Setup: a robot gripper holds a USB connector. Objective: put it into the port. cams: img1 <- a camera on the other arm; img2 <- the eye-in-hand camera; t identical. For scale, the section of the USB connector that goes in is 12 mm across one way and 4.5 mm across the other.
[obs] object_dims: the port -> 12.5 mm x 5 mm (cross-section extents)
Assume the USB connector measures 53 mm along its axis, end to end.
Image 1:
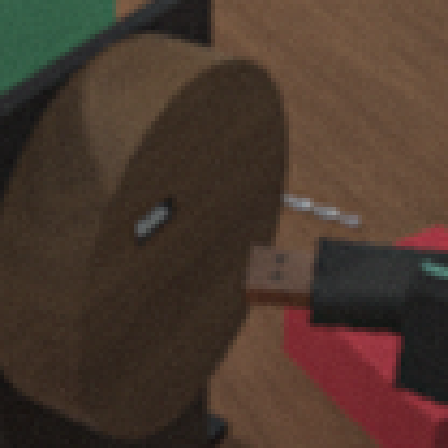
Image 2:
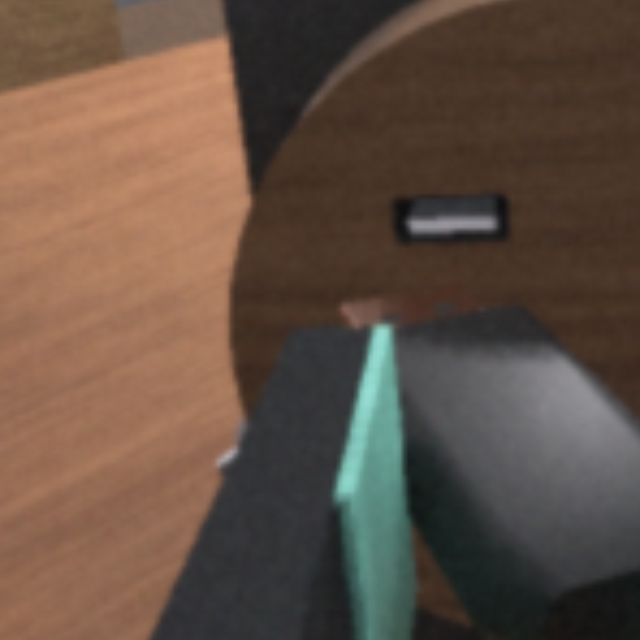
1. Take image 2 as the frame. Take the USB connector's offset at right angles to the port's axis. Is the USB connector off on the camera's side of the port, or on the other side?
the other side
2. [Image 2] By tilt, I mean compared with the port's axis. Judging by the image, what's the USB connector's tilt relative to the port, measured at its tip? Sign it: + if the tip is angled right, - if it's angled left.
-22°
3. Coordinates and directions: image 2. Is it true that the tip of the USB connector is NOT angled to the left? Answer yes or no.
no
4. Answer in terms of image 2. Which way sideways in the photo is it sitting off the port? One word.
left
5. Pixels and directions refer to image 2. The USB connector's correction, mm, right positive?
2.5 mm
